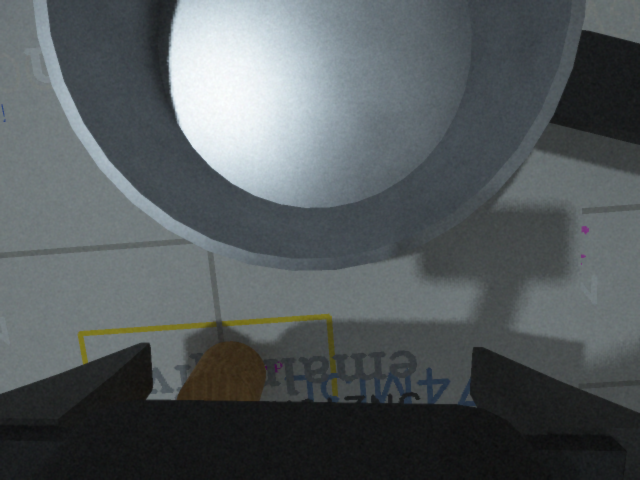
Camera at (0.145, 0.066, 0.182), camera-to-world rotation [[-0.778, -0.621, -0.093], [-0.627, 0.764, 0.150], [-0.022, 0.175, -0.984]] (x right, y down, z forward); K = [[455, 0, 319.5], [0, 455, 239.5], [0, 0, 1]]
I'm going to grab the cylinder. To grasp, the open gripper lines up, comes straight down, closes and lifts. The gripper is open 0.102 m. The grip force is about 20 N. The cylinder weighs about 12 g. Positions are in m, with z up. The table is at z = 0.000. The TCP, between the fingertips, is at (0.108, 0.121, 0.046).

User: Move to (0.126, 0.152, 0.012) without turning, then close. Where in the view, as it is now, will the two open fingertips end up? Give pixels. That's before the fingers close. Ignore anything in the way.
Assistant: (103, 355) and (357, 359)

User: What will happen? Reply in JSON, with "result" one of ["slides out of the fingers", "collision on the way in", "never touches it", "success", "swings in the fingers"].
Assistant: {"result": "success"}

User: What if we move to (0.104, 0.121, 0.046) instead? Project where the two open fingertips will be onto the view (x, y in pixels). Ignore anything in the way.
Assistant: (160, 372) and (479, 376)

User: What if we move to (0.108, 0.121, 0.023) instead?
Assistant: (176, 337) and (451, 340)
